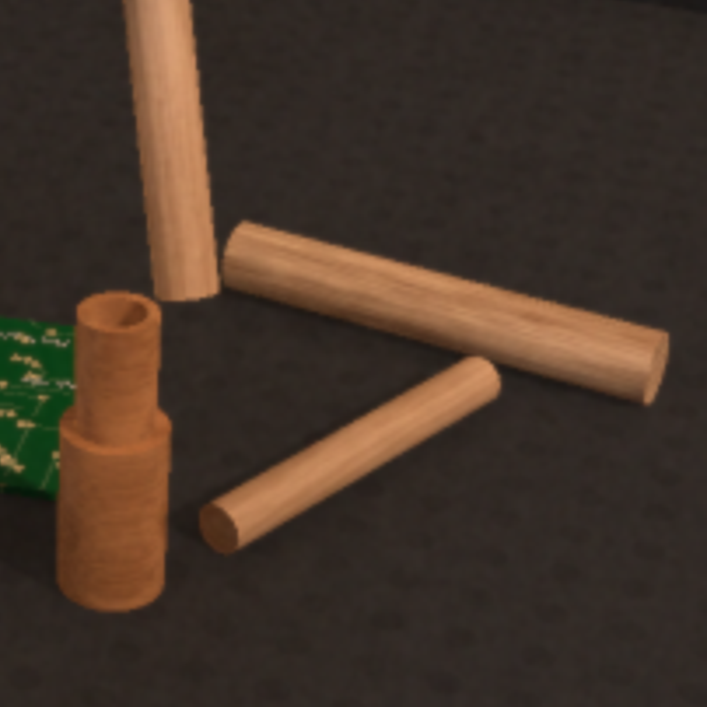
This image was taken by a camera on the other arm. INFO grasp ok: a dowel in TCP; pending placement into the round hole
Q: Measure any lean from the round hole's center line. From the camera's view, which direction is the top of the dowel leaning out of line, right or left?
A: Left
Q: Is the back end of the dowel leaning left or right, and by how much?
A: Left, 8°
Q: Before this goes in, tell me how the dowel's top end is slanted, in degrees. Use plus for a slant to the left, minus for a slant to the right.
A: +8°
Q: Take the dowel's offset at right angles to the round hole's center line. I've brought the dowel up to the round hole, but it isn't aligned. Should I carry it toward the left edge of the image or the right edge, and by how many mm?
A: The left edge, 8.6 mm
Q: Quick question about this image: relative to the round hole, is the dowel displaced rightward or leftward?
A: It's displaced rightward.
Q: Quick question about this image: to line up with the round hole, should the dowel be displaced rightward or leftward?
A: It should be displaced leftward.
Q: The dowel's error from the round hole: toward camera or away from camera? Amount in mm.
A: Toward camera, 20.9 mm.
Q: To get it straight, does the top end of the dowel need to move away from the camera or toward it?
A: Toward
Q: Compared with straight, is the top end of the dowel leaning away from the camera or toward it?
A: Away
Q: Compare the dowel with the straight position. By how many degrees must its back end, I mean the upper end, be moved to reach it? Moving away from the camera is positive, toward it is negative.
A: -18°
